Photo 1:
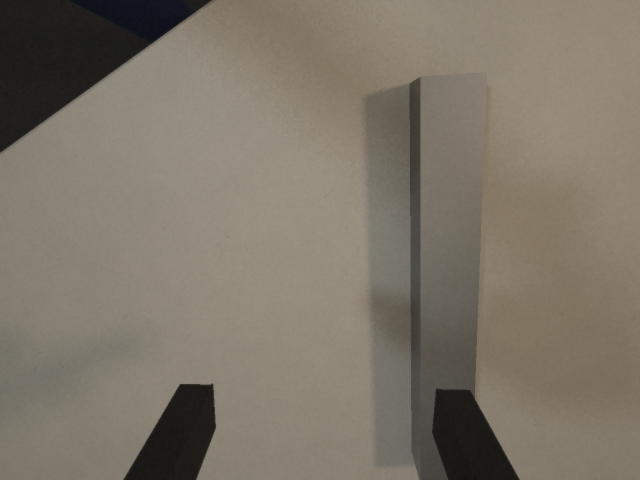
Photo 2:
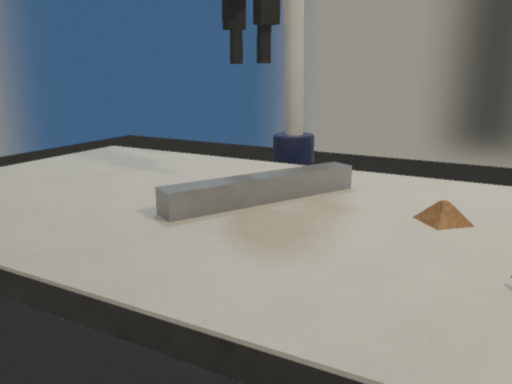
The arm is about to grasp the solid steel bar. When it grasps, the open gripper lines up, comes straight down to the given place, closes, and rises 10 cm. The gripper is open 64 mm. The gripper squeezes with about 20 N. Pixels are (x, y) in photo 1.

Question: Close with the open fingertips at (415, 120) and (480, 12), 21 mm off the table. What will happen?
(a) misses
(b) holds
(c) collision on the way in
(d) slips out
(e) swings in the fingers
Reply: c
